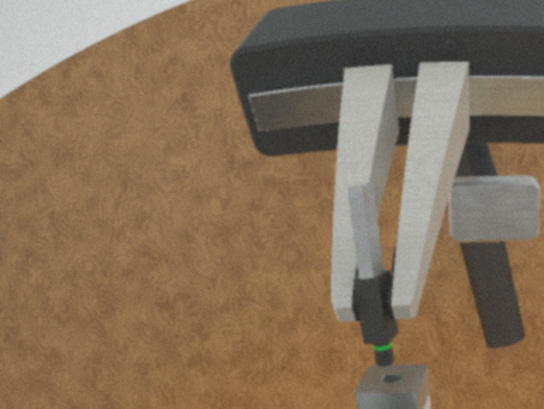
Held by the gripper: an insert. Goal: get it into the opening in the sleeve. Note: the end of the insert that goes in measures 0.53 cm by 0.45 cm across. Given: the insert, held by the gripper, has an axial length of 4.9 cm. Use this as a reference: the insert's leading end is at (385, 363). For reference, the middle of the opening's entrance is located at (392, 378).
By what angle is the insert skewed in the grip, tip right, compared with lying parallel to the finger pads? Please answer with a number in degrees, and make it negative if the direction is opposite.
4
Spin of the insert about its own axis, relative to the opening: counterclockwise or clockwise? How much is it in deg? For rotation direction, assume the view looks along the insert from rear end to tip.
Can't tell exactly from this view: somewhere between 22° clockwise and 13° counterclockwise. A closer look or another angle would help.
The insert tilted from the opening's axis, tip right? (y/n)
Yes
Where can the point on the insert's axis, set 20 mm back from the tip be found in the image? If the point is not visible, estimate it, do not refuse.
(374, 295)
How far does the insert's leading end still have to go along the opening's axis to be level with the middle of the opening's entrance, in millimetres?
4.8 mm
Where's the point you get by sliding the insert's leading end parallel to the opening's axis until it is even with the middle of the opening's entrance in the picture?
(387, 378)
